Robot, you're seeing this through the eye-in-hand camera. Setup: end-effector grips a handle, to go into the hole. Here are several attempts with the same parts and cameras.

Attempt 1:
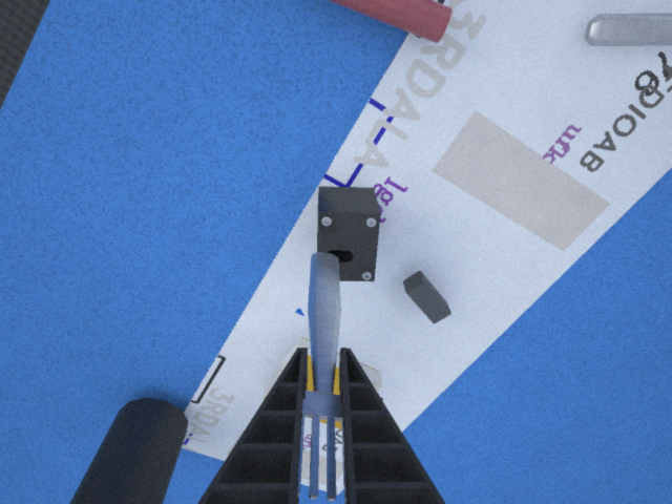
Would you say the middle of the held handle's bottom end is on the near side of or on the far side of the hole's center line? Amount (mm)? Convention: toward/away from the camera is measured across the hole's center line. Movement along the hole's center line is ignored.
near side, 10.2 mm

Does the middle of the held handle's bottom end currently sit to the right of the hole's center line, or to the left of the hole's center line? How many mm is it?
left, 8.8 mm

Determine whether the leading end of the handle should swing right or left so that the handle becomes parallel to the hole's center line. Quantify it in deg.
0 degrees

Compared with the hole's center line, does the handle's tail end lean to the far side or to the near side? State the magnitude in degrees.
0 degrees
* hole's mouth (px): (339, 256)
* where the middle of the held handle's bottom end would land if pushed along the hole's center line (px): (324, 242)

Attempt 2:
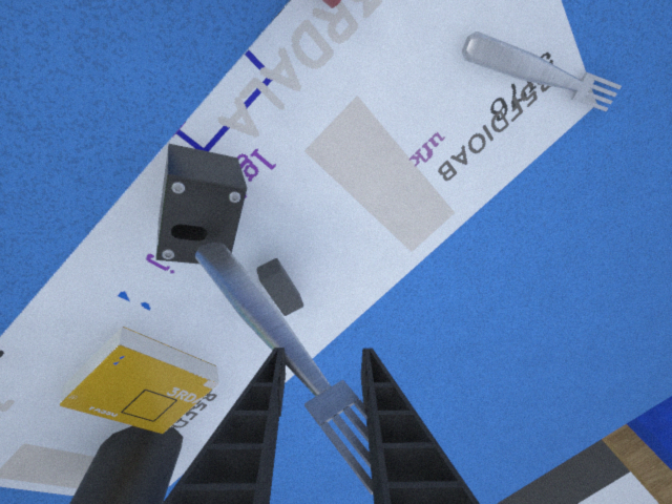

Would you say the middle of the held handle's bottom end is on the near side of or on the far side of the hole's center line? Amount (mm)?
far side, 5.0 mm

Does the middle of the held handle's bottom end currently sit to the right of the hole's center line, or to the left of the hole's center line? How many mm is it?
right, 8.1 mm

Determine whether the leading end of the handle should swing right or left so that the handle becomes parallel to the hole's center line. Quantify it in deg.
right, 21 degrees

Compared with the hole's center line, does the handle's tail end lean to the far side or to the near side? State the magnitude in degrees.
far side, 5 degrees
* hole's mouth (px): (189, 232)
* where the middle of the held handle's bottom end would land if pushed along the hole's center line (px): (206, 240)
